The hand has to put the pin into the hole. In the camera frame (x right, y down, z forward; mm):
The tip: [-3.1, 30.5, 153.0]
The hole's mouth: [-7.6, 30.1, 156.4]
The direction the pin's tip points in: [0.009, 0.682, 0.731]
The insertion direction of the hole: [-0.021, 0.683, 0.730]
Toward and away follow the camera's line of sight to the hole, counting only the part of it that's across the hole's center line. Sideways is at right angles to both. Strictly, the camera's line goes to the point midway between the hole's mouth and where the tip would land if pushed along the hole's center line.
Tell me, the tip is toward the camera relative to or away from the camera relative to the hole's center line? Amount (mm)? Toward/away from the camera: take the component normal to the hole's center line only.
Toward, 3 mm
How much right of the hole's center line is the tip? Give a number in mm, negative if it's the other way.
4
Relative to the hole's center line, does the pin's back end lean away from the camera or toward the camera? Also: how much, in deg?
0 deg
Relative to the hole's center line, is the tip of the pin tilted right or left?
Right
